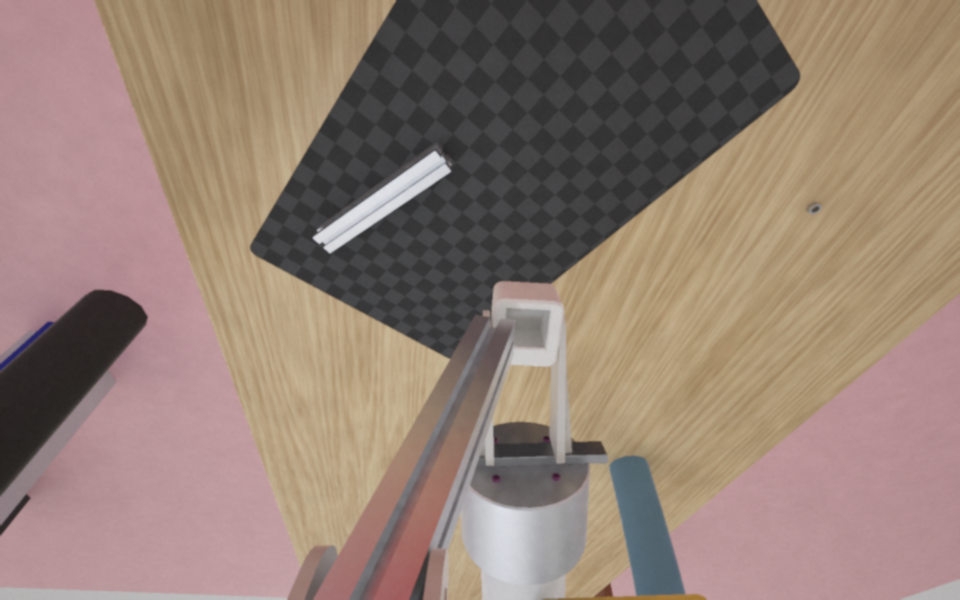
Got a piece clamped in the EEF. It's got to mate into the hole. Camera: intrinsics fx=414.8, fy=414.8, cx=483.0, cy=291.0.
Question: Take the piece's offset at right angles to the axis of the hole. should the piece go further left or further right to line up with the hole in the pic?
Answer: further right
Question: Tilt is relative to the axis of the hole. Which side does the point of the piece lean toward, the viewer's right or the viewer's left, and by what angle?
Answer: The viewer's right, 15°
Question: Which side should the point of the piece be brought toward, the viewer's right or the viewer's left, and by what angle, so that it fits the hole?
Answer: The viewer's left, 15°
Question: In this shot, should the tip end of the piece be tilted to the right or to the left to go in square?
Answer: It should be tilted to the left.
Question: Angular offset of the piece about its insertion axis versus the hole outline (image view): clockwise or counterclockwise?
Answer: counterclockwise
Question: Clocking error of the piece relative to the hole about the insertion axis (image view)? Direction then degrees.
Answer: CCW 3 deg
